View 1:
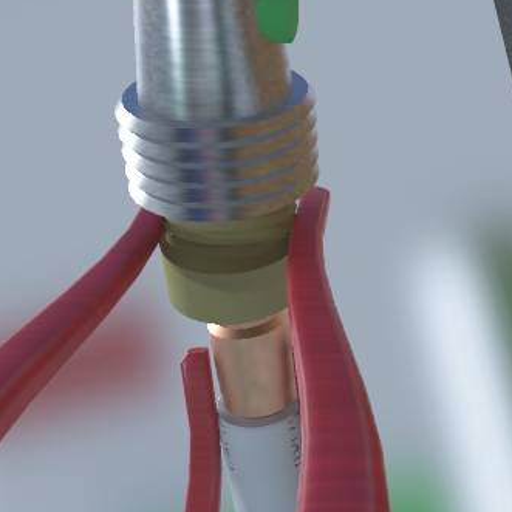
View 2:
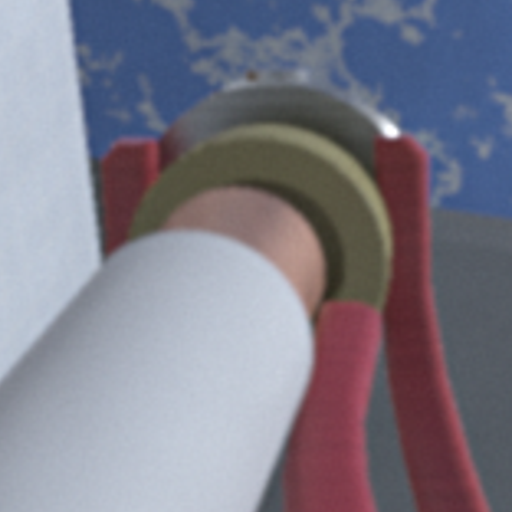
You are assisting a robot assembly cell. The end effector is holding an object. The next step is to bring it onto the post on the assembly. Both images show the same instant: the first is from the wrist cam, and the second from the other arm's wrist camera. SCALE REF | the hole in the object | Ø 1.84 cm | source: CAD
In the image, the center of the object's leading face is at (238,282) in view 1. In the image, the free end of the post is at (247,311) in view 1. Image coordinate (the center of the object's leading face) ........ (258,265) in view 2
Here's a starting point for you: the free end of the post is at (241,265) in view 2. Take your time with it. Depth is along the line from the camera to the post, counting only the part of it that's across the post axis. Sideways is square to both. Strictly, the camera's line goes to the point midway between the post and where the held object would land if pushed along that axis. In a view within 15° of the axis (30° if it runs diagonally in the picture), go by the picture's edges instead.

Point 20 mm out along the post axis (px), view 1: (231,224)
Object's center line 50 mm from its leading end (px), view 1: (211,44)
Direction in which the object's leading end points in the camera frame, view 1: [-0.02, 0.87, 0.49]
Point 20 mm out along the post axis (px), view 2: (275,210)
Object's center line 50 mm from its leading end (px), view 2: (292,197)
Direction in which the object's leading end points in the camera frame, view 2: [0.09, 0.20, -0.98]
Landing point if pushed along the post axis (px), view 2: (243,290)
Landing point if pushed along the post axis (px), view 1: (244,317)
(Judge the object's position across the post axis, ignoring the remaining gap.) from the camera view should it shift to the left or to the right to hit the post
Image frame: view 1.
to the right
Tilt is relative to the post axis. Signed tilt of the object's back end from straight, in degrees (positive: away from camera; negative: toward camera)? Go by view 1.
-9°
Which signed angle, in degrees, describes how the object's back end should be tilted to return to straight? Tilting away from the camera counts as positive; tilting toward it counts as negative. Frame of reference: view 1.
+9°
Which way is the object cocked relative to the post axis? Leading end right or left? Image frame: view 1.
Left
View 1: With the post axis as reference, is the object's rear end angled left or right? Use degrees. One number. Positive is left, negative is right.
-3
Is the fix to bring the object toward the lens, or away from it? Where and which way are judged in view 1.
Away from the lens, 2.6 mm.
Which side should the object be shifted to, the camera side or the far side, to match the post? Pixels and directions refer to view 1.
The far side, 2.6 mm.
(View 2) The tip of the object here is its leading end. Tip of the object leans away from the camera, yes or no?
No
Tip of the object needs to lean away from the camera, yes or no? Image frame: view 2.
Yes
